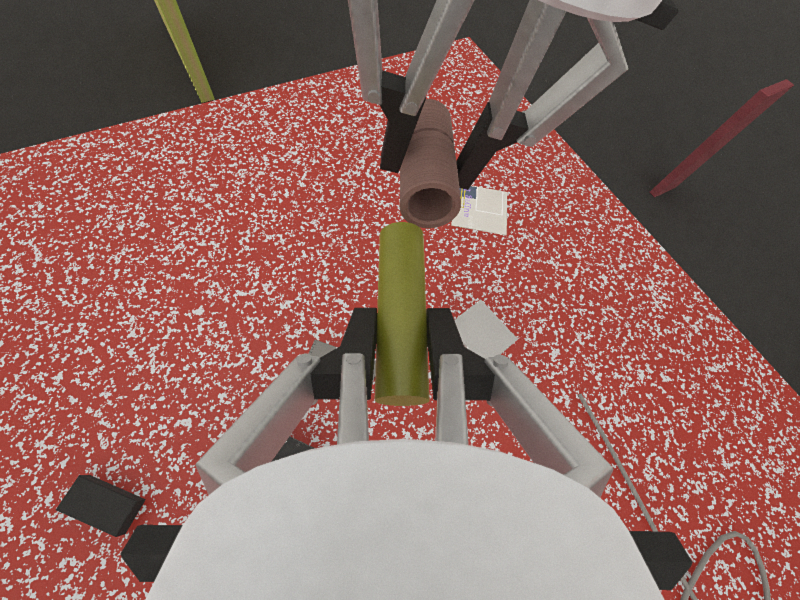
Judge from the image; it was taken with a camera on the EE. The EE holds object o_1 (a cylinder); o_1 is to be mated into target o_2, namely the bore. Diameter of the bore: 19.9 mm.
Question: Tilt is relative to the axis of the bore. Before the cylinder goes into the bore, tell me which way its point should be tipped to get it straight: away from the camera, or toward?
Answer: Away
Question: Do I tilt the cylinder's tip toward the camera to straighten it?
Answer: No.
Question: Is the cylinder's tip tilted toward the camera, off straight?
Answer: Yes.
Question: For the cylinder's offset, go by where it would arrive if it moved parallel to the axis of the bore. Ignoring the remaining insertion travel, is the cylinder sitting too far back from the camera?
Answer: Yes.
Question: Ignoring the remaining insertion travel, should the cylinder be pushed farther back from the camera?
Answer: No.
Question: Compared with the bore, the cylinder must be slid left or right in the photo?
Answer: Right
